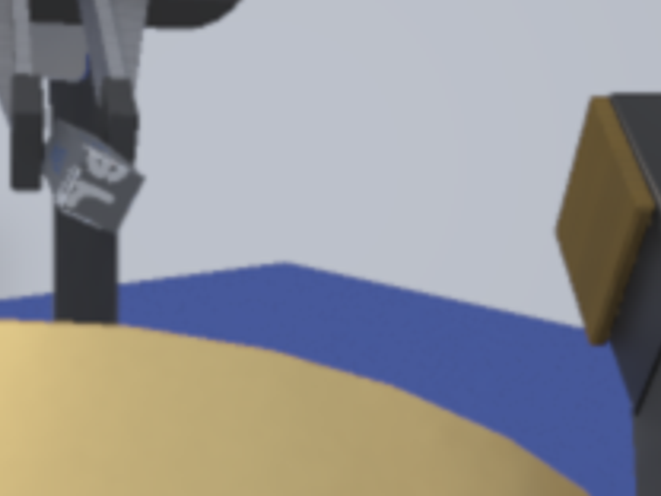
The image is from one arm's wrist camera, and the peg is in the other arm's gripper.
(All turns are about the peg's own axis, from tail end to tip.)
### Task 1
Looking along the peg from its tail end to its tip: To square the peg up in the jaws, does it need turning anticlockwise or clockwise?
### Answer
Clockwise
